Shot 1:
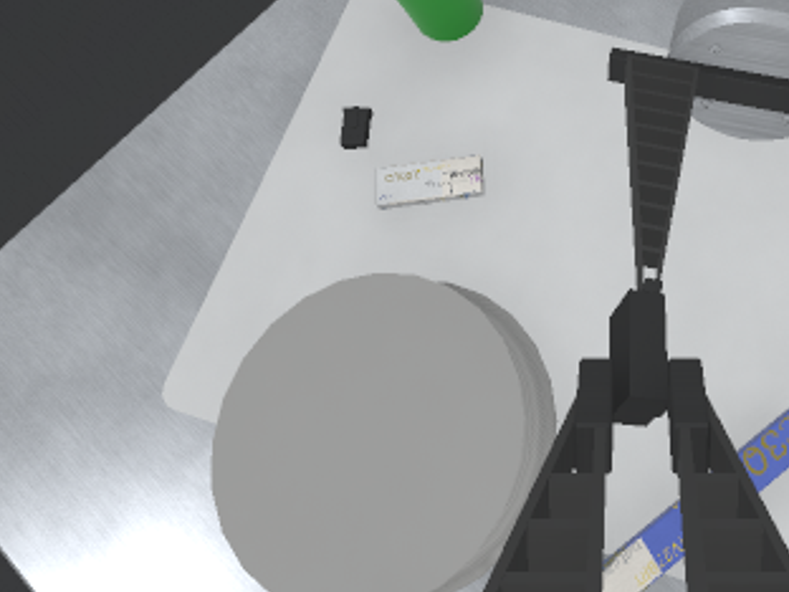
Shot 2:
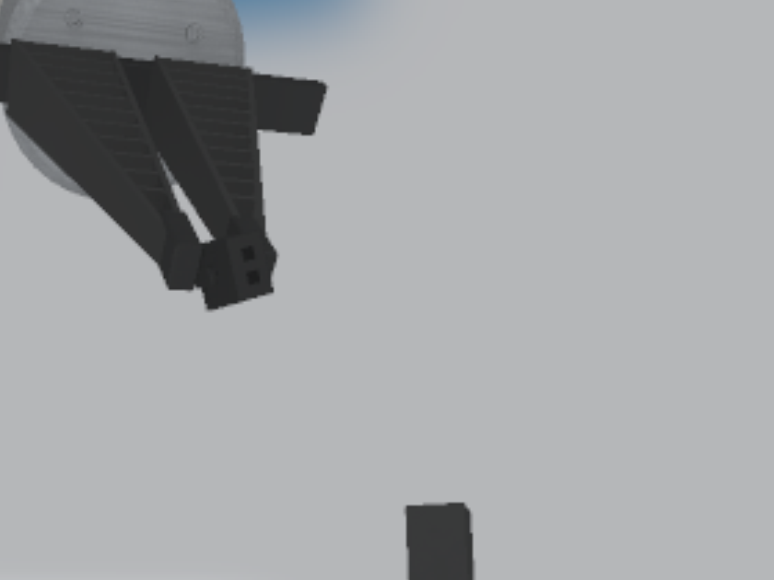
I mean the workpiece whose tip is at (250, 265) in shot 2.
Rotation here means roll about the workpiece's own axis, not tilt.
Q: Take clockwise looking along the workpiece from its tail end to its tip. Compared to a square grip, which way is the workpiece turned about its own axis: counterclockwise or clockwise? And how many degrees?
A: Clockwise, 18 degrees
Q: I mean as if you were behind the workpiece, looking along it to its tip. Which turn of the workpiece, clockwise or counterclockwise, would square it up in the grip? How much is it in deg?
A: Counterclockwise, 18 degrees
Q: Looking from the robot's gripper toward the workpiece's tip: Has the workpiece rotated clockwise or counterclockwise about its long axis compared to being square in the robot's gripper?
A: Clockwise
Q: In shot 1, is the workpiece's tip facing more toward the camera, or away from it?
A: Away
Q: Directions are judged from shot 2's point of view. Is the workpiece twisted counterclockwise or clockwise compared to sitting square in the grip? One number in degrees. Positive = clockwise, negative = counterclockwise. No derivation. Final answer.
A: -18
